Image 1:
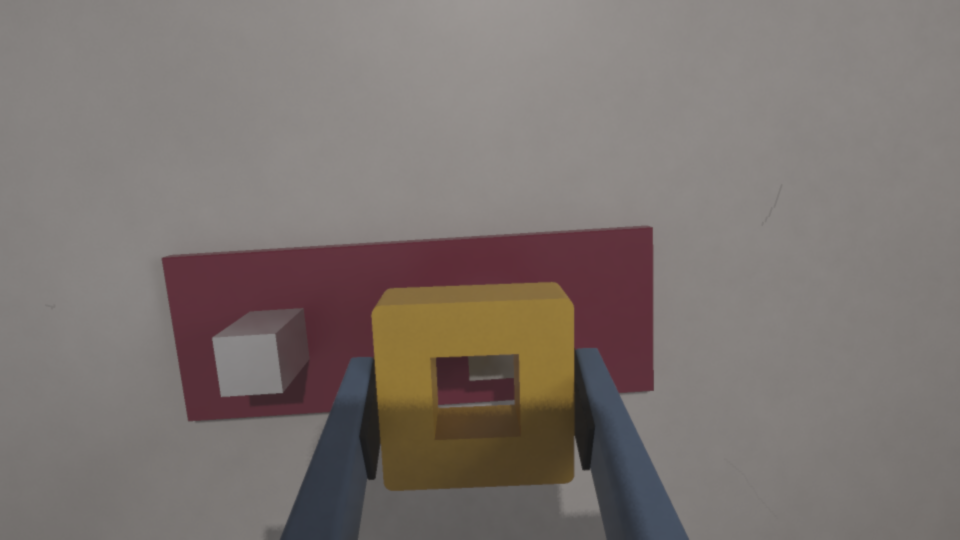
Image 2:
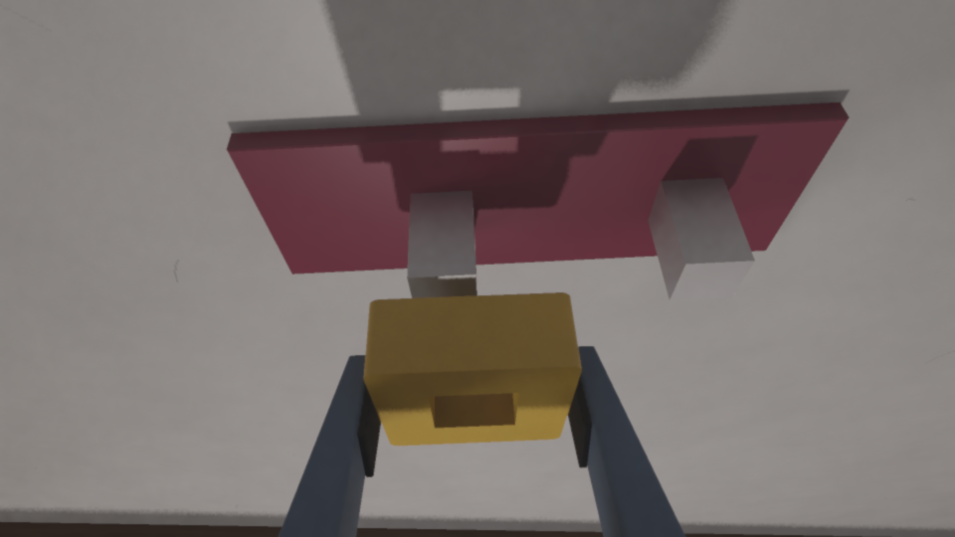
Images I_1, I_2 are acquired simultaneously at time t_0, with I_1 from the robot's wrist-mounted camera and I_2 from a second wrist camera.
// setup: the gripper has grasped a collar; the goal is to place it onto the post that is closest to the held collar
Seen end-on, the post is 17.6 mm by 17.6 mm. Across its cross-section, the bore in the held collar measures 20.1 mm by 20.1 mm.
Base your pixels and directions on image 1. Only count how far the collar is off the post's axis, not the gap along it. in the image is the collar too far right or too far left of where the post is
too far left
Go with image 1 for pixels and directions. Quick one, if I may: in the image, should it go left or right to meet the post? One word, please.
right
